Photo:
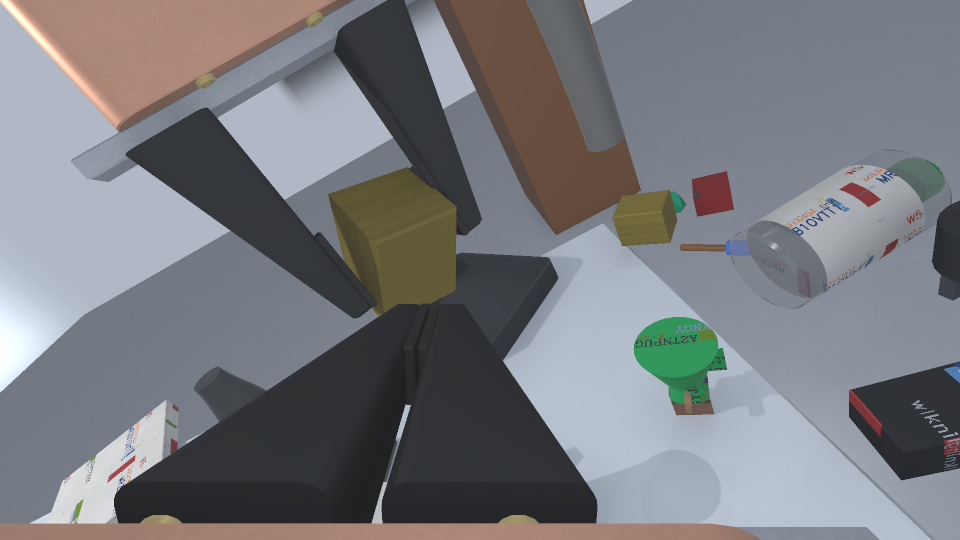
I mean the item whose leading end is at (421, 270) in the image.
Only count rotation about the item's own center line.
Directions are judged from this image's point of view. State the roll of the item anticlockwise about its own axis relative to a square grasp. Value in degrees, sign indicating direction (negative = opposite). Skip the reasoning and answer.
-18.4

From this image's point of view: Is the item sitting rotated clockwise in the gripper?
Yes
